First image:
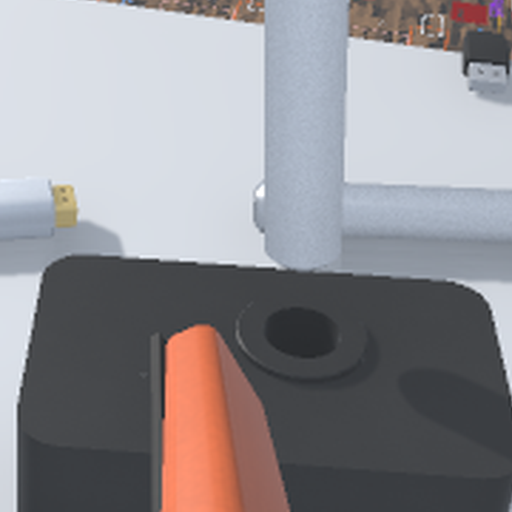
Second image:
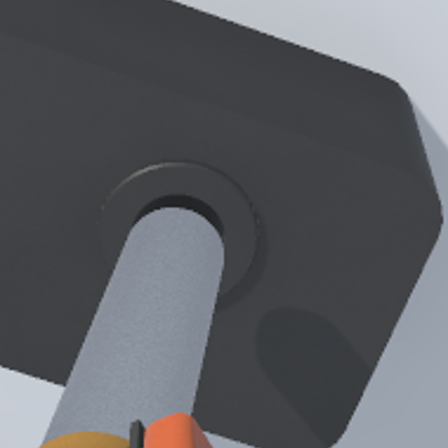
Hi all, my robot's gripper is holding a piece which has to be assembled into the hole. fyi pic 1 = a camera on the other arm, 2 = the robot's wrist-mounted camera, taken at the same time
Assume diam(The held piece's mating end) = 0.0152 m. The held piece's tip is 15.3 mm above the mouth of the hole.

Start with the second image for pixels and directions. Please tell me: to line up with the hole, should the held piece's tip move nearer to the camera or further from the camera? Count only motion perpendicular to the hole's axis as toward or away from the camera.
Further
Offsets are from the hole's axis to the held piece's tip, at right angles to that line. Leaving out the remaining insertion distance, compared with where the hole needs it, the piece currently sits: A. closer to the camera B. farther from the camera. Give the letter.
A
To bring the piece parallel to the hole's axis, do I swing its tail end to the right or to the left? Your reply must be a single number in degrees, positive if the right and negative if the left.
4.0
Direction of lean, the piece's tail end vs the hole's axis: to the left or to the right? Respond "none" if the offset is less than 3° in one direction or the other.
Left
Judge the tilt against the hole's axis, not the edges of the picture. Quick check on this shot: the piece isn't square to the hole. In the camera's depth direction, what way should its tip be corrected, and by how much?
Toward the camera, 5.8°
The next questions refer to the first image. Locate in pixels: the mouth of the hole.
(302, 332)
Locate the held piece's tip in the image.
(302, 256)
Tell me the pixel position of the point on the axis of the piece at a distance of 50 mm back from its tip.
(306, 24)
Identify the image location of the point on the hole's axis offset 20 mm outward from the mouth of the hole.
(313, 253)
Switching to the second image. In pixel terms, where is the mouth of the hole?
(177, 238)
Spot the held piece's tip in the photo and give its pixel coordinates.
(176, 250)
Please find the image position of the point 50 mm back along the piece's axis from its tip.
(131, 392)
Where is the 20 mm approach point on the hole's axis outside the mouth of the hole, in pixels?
(171, 295)
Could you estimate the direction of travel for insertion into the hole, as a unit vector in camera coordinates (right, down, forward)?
[0.04, -0.43, 0.90]
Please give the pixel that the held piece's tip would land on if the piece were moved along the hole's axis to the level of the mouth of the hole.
(180, 209)
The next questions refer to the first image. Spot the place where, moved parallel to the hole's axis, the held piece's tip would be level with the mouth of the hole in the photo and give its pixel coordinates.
(294, 315)
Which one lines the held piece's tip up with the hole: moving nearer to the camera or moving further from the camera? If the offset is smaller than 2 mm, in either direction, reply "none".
Nearer
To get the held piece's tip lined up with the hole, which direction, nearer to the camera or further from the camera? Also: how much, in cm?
Nearer, 0.5 cm
